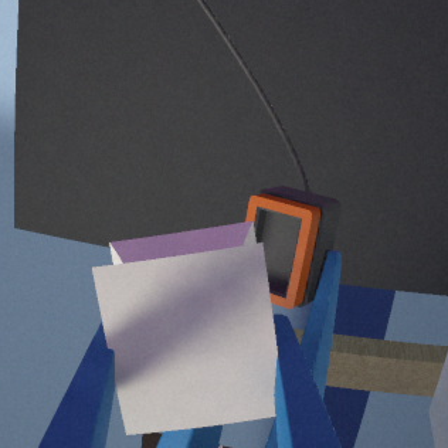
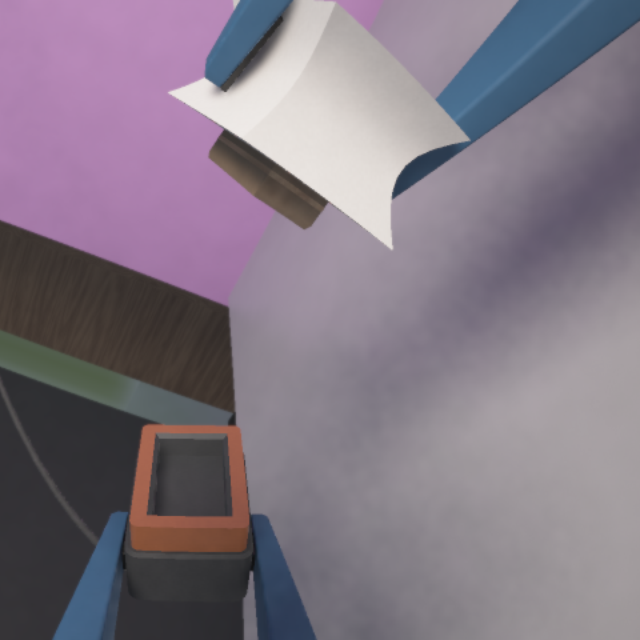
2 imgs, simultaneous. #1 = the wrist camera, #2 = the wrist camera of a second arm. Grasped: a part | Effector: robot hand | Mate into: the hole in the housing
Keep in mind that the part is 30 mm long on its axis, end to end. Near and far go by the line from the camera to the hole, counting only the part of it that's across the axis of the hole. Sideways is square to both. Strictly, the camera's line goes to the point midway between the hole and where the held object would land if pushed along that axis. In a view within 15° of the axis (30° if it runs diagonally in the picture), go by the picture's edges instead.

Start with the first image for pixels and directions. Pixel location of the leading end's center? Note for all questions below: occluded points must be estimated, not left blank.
[194, 301]
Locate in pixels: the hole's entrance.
[271, 252]
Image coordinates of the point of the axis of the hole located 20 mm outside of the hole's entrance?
[242, 263]
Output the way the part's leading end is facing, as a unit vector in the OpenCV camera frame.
[0.06, 0.00, 1.00]
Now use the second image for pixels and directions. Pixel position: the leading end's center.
[253, 190]
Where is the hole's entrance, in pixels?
[190, 471]
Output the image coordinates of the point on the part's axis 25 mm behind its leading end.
[331, 78]
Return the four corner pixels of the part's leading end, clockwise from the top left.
[208, 157], [253, 186], [304, 229], [253, 195]
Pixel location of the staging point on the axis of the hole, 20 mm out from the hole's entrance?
[192, 397]
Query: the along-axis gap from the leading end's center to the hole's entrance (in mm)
62.9 mm
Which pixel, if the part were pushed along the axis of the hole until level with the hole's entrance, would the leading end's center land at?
[237, 468]
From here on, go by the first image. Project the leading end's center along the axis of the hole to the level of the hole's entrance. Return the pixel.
[299, 257]
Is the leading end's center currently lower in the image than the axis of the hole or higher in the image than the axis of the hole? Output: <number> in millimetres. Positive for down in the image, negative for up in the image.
5.4
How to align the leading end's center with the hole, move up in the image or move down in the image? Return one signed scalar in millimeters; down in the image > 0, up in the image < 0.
-5.4
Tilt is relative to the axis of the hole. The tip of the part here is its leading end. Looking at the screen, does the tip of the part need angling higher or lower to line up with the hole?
Lower
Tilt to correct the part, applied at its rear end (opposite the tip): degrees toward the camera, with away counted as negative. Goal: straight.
-30.4°
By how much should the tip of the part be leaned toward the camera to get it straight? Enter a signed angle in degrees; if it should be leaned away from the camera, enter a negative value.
30.4°
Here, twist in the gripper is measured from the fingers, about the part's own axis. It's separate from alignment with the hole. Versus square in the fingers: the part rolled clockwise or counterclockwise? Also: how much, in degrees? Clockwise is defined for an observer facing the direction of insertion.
Counterclockwise, 10.5°
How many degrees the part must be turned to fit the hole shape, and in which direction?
19.0° clockwise
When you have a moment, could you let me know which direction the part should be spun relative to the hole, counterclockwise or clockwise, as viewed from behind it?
Clockwise
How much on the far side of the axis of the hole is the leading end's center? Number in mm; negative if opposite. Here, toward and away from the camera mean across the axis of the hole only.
-9.4
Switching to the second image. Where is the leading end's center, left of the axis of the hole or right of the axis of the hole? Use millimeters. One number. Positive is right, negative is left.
10.7
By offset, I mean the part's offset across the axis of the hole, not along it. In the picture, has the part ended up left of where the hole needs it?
No
